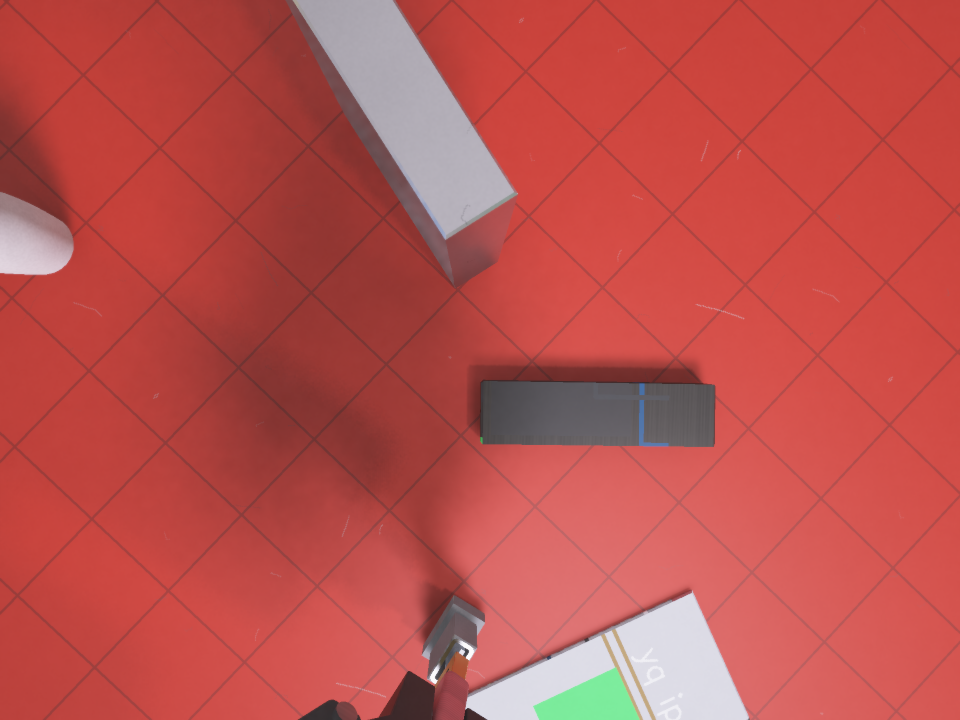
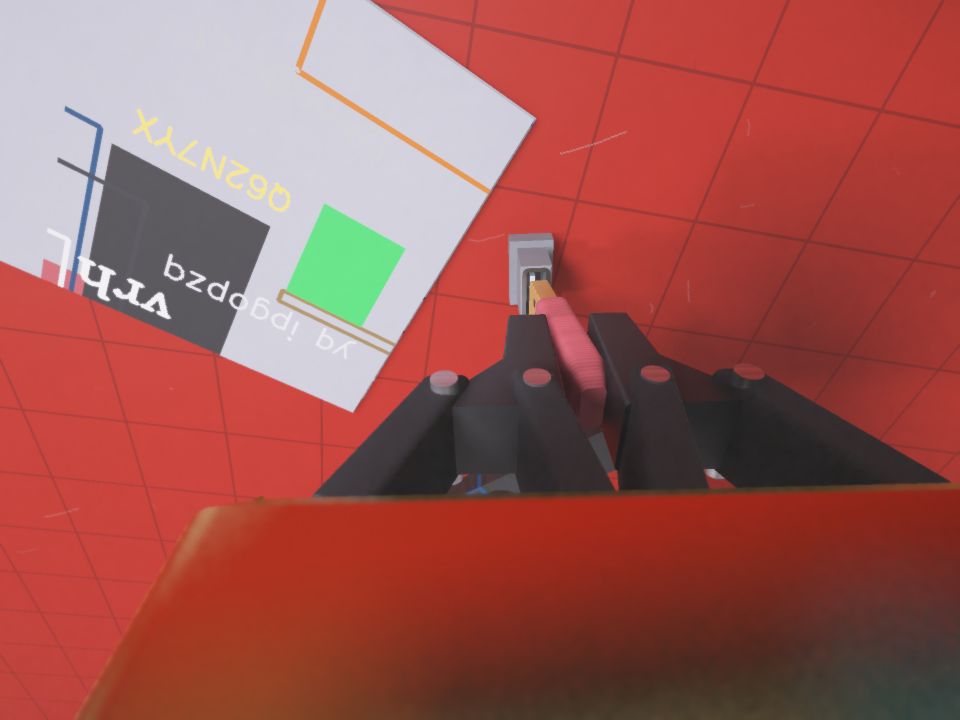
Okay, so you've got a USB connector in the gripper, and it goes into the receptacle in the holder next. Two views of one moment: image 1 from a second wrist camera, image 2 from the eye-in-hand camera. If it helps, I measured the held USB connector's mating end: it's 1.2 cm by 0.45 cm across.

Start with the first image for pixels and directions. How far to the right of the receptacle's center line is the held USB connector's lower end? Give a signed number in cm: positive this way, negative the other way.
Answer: 0.0
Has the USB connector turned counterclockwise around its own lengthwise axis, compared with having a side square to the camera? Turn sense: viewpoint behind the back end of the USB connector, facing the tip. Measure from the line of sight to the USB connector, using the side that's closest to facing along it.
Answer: no
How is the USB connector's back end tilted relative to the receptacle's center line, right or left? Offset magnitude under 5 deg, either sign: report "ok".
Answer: left
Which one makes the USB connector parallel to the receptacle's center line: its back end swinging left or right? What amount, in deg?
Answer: right, 6 deg
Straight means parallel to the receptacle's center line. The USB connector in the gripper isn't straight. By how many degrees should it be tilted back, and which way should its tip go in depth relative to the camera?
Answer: 3°, tip toward the camera
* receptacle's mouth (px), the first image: (452, 664)
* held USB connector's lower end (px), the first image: (451, 672)
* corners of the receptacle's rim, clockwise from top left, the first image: (455, 641), (470, 650), (448, 686), (433, 678)
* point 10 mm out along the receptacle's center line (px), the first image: (450, 687)
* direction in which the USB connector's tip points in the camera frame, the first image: [0.08, 0.07, 0.99]
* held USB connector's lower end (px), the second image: (537, 301)
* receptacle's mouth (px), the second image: (535, 294)
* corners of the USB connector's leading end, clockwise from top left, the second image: (529, 280), (547, 279), (544, 321), (528, 322)
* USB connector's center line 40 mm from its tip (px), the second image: (586, 397)
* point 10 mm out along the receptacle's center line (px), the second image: (540, 312)
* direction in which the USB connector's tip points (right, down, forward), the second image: [-0.13, -0.54, 0.83]
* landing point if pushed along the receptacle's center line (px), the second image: (535, 294)
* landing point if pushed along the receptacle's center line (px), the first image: (452, 663)
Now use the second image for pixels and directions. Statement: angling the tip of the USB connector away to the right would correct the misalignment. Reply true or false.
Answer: true
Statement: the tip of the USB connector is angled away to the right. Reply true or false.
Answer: false
